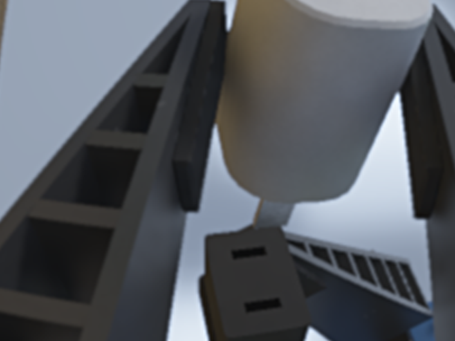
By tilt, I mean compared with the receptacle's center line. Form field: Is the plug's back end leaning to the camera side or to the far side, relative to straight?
The back end leans 2° to the far side.
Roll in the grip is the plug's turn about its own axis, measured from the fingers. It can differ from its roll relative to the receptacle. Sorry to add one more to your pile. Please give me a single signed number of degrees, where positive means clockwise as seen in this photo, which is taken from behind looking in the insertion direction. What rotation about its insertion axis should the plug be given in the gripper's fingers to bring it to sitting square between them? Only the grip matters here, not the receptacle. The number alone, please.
16
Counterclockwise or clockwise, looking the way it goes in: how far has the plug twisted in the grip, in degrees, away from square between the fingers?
counterclockwise, 16 degrees
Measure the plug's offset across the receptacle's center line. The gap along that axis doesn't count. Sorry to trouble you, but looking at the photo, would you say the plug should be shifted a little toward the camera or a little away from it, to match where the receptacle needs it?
toward
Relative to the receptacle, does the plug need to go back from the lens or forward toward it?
Forward toward the lens, 9.1 mm.
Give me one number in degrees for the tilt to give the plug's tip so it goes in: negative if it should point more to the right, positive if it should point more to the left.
-8°
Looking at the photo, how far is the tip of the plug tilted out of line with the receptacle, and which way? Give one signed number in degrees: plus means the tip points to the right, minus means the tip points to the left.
-8°
